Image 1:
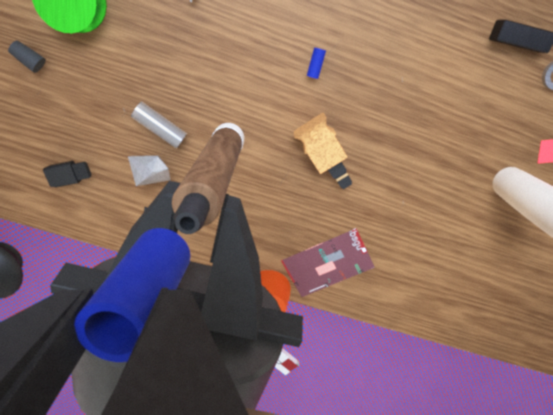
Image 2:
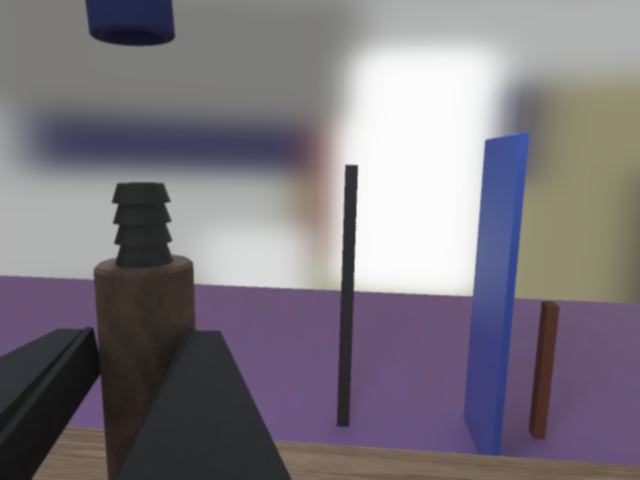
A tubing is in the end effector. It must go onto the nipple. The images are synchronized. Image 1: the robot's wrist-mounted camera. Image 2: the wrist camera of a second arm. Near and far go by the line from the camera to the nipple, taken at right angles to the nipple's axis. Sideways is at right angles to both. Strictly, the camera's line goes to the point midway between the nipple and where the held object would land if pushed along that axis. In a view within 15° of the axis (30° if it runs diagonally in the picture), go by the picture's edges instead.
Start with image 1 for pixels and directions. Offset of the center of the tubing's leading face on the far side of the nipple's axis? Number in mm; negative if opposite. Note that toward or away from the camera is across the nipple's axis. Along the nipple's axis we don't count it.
-2.9
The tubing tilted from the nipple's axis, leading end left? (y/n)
no
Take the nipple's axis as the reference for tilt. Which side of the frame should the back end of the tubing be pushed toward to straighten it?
Right
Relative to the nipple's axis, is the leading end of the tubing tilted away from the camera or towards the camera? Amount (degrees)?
towards, 2 deg
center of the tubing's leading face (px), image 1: [163, 252]
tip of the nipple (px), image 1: [187, 223]
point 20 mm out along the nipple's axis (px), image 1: [168, 261]
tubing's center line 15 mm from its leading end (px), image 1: [138, 291]
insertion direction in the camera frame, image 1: [0.01, -0.40, 0.92]
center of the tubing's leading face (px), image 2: [133, 37]
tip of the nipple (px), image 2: [140, 182]
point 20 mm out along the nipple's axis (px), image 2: [133, 45]
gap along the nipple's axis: 21.8 mm
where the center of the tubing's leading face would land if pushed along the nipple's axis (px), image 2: [141, 182]
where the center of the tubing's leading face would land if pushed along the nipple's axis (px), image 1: [185, 212]
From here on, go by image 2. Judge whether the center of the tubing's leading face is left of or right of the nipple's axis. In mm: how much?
right, 0.1 mm
